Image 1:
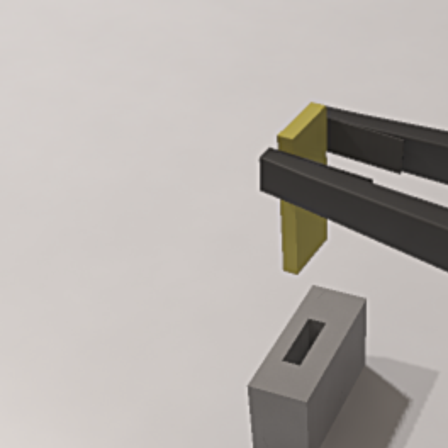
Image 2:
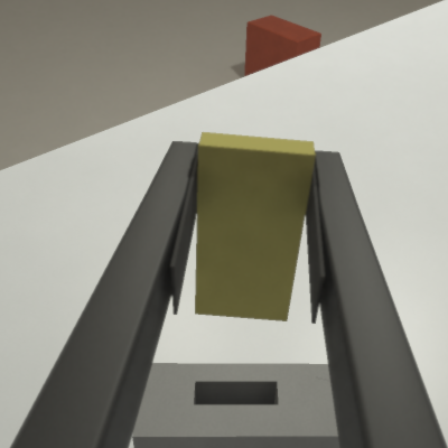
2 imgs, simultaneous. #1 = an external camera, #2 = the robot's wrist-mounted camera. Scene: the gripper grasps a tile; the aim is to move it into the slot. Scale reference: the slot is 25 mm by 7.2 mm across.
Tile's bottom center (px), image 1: (305, 255)
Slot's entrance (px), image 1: (304, 341)
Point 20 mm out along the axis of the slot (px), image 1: (302, 299)
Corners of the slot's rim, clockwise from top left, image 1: (308, 318), (326, 323), (300, 365), (281, 360)
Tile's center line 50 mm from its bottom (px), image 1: (302, 120)
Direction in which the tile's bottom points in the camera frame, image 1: [-0.03, 0.72, 0.69]
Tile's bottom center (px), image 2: (241, 309)
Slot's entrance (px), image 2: (236, 392)
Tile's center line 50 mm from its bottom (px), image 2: (257, 144)
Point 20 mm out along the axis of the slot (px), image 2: (238, 351)
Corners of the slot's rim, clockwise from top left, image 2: (195, 381), (277, 381), (278, 404), (193, 404)
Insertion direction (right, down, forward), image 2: [-0.06, 0.84, 0.54]
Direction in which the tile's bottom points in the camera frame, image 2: [-0.08, 0.84, 0.53]
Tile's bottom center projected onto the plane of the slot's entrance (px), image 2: (236, 398)
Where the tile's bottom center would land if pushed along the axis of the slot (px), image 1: (308, 342)
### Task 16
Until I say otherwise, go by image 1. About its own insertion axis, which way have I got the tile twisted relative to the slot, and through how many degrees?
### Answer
Clockwise, through 4 degrees.
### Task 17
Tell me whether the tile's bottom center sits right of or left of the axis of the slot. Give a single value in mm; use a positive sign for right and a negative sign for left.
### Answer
+1.5
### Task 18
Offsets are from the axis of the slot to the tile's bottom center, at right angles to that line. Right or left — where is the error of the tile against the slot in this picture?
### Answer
Right
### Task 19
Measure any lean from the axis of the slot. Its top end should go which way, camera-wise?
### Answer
Toward the camera.
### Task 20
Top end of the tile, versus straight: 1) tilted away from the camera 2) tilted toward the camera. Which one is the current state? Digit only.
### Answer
1
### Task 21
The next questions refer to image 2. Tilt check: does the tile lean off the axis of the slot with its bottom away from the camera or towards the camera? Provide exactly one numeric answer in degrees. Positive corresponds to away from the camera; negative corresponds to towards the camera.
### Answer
0
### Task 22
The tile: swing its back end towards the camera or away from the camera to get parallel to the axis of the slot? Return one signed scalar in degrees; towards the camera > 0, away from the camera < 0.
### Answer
0
